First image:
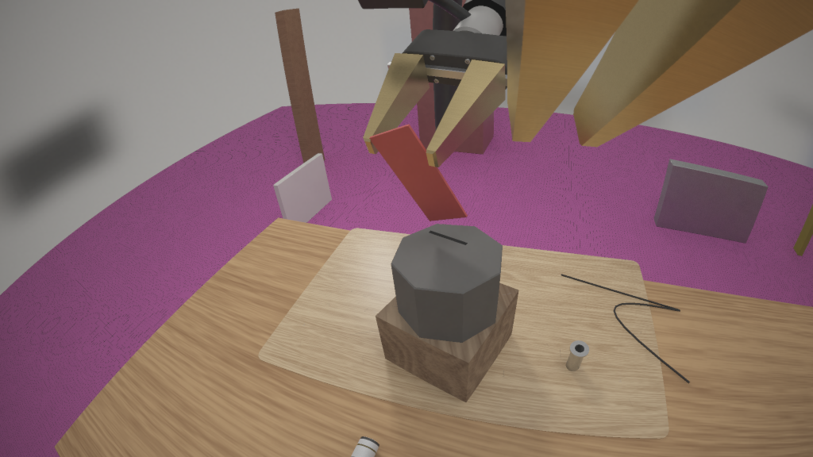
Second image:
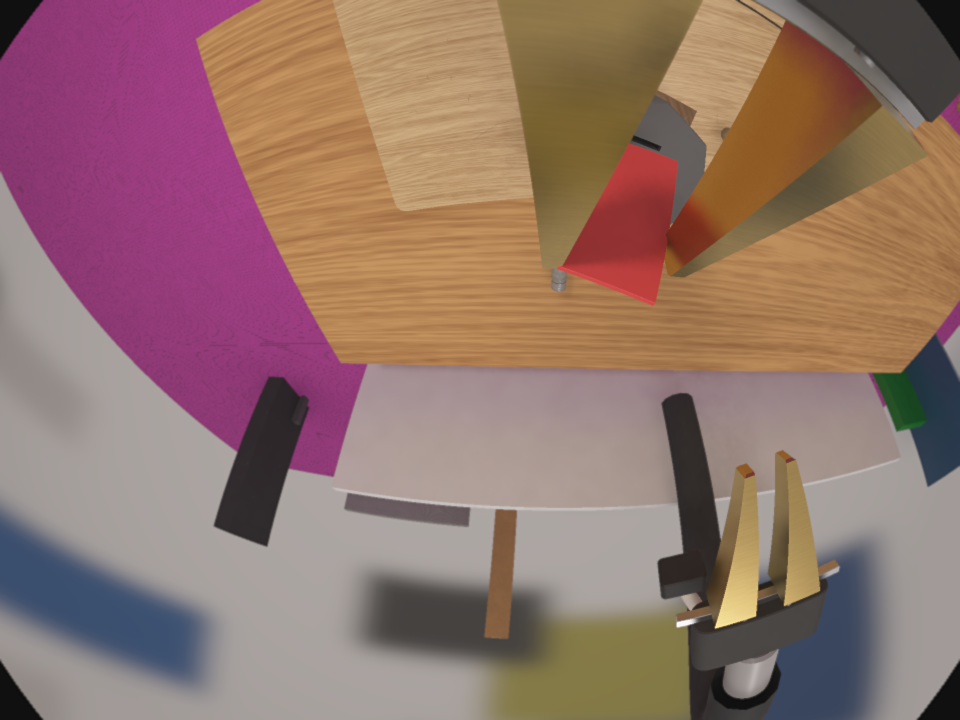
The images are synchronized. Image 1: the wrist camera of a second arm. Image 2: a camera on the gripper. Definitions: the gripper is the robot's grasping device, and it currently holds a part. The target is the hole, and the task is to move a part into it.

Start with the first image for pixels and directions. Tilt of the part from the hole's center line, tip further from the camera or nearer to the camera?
Further
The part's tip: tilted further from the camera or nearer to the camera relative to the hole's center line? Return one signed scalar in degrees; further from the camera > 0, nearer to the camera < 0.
9
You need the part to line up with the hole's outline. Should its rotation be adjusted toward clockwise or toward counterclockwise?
It should be adjusted toward clockwise.
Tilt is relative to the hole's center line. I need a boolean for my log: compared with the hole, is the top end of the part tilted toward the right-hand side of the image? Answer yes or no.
no
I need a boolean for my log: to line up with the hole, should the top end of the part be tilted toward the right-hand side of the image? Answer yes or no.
yes
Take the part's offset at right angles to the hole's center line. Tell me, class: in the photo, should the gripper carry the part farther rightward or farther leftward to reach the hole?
It should carry it farther leftward.
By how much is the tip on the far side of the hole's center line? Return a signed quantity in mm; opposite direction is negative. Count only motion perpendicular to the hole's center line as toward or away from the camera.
-1
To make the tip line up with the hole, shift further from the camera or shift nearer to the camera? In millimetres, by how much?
1 mm further
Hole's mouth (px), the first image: (447, 237)
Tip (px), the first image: (448, 218)
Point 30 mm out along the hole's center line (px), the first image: (446, 208)
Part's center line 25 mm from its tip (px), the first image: (434, 198)
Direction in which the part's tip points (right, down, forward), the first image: [0.50, 0.64, 0.58]
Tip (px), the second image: (643, 150)
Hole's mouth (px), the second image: (631, 137)
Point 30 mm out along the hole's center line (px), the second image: (646, 154)
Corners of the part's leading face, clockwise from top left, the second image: (609, 137), (678, 161), (676, 164), (609, 140)
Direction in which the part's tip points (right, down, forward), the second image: [0.42, -0.86, 0.29]
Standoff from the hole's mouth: 21 mm
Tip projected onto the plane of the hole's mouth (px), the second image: (633, 138)
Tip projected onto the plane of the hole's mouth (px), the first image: (448, 238)
